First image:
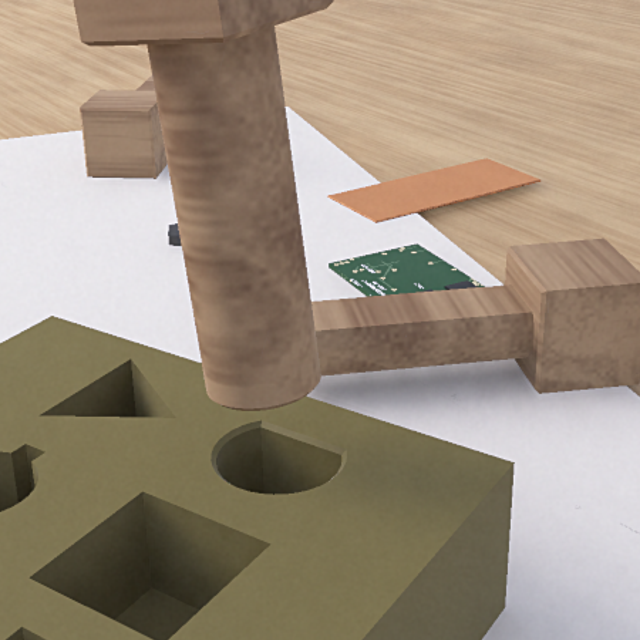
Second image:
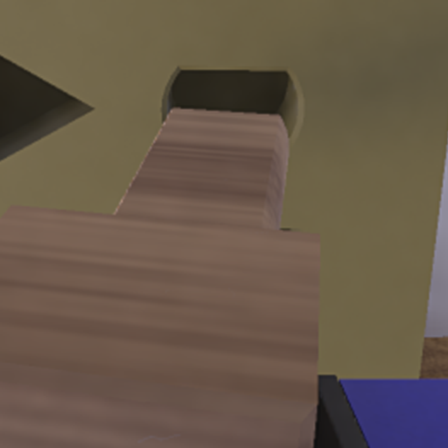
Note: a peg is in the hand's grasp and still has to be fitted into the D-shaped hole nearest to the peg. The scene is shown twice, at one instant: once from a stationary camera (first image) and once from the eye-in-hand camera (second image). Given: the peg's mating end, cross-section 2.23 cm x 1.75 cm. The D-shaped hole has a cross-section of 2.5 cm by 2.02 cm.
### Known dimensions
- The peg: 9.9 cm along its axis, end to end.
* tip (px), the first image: (264, 386)
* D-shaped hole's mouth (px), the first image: (278, 454)
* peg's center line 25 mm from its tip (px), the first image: (246, 265)
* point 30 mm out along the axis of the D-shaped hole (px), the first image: (274, 319)
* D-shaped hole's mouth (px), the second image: (232, 110)
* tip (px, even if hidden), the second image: (224, 144)
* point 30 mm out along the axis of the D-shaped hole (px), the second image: (237, 164)
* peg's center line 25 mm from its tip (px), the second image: (207, 197)
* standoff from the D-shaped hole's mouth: 16 mm
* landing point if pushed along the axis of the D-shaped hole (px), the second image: (222, 118)
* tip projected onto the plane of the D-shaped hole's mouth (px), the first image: (267, 455)

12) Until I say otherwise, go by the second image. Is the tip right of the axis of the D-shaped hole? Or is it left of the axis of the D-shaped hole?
left

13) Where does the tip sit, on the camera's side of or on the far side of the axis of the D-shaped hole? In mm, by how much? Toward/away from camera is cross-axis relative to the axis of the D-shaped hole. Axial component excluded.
1 mm to the far side

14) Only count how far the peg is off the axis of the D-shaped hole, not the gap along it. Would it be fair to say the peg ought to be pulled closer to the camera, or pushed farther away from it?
pulled

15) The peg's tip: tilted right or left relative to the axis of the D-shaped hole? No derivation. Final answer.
right

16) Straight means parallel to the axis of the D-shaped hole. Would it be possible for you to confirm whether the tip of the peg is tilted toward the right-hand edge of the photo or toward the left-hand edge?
It is tilted toward the right-hand edge.

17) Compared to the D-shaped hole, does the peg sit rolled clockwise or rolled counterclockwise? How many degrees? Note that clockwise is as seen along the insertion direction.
1° clockwise

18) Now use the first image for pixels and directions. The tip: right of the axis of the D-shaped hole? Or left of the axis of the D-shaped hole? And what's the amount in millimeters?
2 mm left

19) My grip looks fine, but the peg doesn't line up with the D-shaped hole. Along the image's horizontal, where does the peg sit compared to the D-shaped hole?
To the left of it.
